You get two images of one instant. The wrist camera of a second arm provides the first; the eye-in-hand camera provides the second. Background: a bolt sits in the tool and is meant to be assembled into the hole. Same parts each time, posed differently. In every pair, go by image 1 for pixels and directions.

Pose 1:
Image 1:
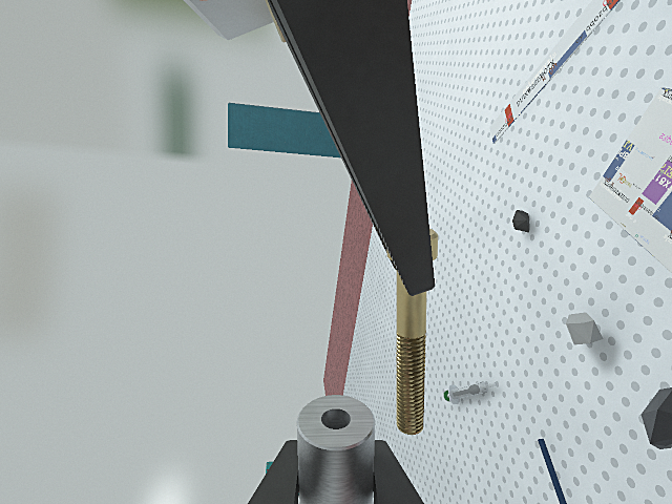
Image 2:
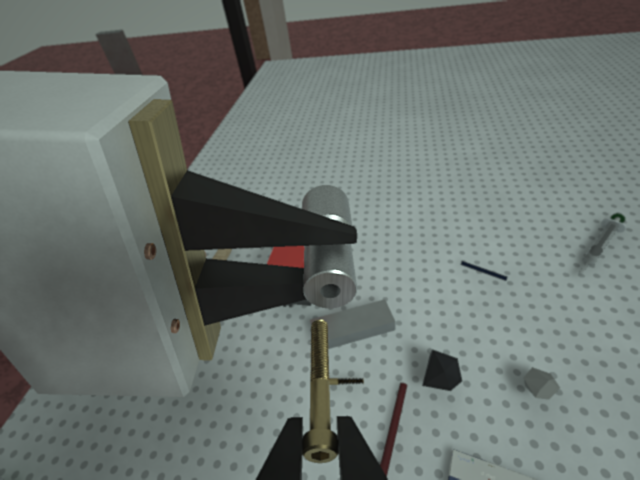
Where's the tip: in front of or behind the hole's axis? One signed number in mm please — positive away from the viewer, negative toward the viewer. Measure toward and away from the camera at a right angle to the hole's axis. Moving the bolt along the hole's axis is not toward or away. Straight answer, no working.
-1
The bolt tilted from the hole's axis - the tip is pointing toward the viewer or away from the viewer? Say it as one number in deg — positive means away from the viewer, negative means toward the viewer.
1
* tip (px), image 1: (409, 425)
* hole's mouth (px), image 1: (335, 418)
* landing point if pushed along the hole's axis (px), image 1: (409, 428)
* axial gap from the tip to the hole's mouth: 1 mm

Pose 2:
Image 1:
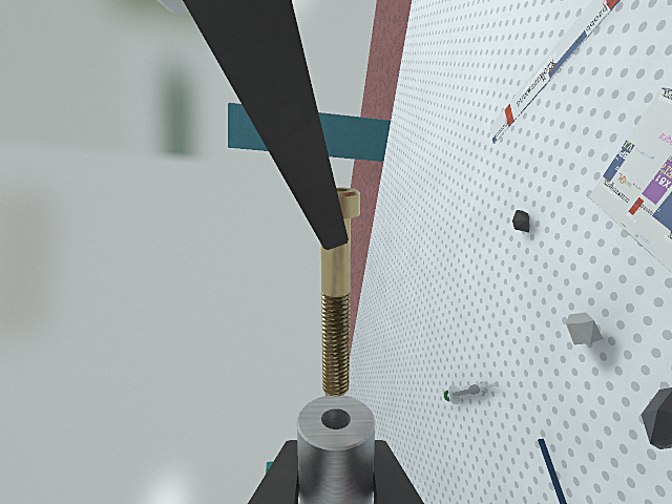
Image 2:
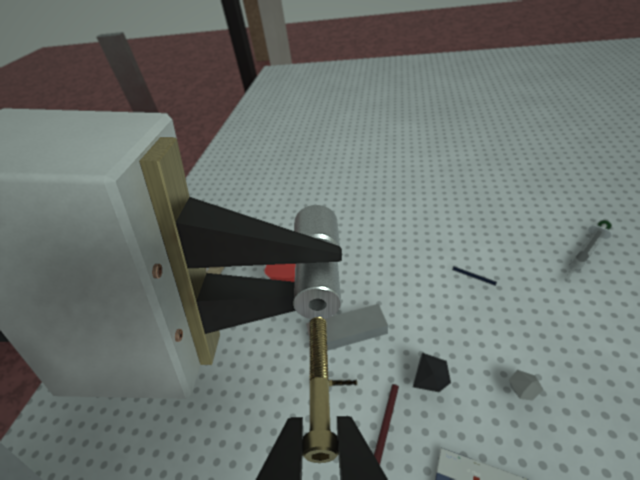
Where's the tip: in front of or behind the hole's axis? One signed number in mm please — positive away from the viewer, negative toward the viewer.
0
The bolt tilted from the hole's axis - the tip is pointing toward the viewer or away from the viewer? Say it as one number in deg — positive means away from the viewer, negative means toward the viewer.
0
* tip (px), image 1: (335, 388)
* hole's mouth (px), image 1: (335, 418)
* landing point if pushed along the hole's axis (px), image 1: (335, 418)
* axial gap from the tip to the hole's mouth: 8 mm

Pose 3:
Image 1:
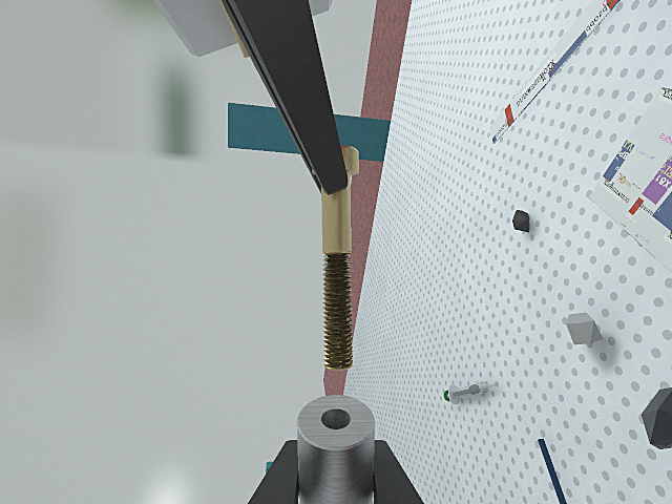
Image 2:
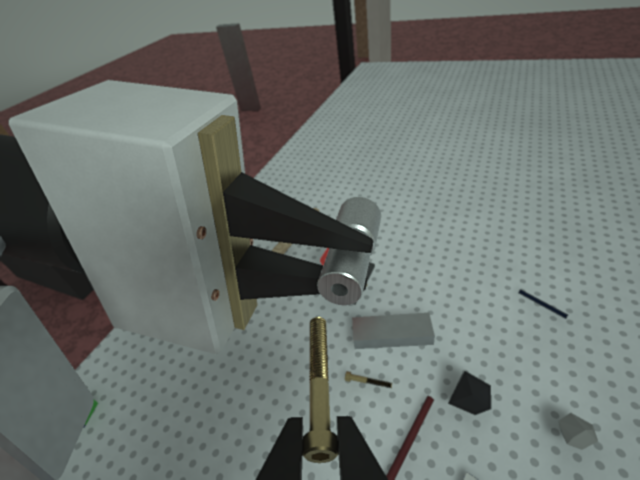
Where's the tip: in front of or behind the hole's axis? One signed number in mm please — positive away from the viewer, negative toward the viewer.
-4
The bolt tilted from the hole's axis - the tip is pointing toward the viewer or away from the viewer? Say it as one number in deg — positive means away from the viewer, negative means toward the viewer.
-15
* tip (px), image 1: (338, 366)
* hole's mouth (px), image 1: (335, 418)
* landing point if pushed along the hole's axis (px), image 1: (338, 432)
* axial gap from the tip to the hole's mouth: 16 mm
